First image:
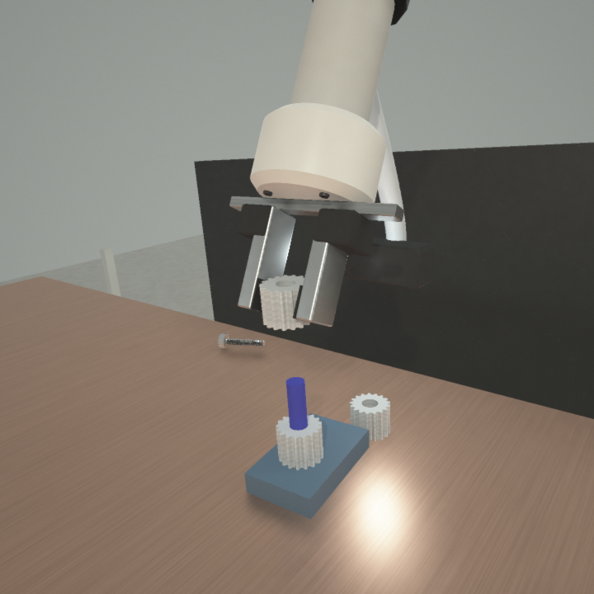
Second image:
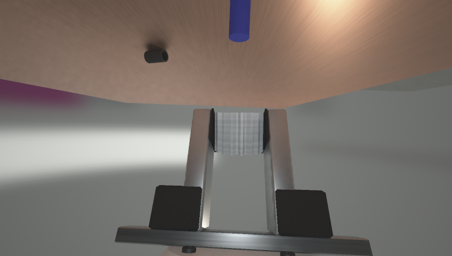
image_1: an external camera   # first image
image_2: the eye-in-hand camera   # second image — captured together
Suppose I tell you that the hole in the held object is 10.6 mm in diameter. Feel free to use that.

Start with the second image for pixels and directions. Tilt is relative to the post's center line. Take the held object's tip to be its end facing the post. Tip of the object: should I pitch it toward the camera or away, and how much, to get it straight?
Away, 2.6°
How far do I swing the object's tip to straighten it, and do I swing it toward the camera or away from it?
2.6°, away from the camera
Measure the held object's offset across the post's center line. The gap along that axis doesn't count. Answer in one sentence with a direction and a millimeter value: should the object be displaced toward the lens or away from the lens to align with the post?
It should be displaced 4 mm toward the lens.
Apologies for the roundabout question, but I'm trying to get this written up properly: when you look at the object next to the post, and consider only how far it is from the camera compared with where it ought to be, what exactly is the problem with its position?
It's too far from the camera
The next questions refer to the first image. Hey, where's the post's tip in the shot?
[295, 381]
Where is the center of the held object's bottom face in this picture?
[288, 320]
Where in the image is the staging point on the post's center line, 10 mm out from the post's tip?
[294, 364]
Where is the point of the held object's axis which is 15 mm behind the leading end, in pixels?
[286, 292]
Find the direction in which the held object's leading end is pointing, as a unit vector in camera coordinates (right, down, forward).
[0.07, 0.93, 0.35]
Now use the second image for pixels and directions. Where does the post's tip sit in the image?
[238, 37]
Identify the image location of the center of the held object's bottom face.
[239, 112]
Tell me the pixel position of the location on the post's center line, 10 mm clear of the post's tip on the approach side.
[238, 57]
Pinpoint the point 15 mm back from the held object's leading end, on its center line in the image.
[238, 140]
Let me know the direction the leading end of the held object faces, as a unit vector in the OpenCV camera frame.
[0.01, -1.00, -0.08]
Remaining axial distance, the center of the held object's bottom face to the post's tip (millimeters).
37 mm
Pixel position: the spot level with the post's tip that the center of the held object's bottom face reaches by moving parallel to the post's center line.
[242, 41]
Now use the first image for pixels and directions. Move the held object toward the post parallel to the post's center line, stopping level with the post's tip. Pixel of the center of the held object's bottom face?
[293, 385]
